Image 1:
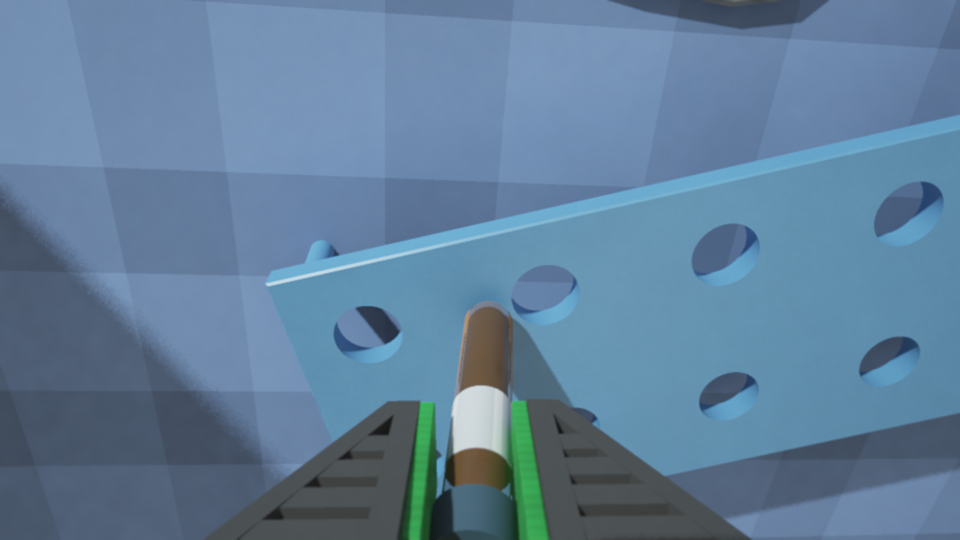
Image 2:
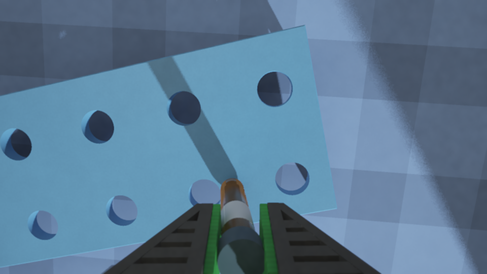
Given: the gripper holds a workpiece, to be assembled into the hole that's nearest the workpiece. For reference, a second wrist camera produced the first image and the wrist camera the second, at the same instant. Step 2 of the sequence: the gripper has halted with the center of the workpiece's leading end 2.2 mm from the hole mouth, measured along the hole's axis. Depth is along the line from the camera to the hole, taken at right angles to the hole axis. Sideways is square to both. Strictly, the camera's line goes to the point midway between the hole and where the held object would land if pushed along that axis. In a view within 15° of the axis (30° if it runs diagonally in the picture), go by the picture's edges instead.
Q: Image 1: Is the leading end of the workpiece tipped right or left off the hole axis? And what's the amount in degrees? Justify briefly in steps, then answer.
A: Leading end at [488, 320]
30 mm back along its center line: [480, 432]
If it were straight, that would be at [509, 430]
The difference has a component of 27.9 px left
At about 6.95 px/mm, that's 27.9 / 6.95 = 4.0 mm
Its rear end leans asin(4.0 / 30) = 8° that way, so its leading end points right
Answer: right, 8°
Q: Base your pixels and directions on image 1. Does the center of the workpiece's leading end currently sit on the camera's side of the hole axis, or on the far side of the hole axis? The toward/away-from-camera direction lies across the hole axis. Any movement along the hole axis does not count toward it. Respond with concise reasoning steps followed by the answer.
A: Image 1: leading end at [488, 320], hole at [545, 295]
Image 2: leading end at [232, 188], hole at [204, 195]
Let g be the gap along the axis, d the offset away from image 1's camera, and s the offset to the right in image 1
s ≈ -11.4 mm
In image 1 it looks 0.8 mm out along the axis: 0.52 g + 0.85 d + 0.08 s = 0.8
In image 2 it looks -6.6 mm out along the axis: 0.38 g - 0.69 d + 0.61 s = -6.6
Solving: g = 2.2 mm, d = 0.7 mm
Answer: far side
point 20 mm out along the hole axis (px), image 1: [567, 357]
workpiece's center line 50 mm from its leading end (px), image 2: [241, 259]
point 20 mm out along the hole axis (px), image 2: [193, 216]
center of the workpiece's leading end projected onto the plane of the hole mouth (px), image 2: [232, 187]
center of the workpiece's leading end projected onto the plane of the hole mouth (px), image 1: [487, 313]
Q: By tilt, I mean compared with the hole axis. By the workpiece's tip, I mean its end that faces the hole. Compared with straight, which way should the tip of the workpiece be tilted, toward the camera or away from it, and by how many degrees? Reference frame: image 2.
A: Toward the camera, 4°
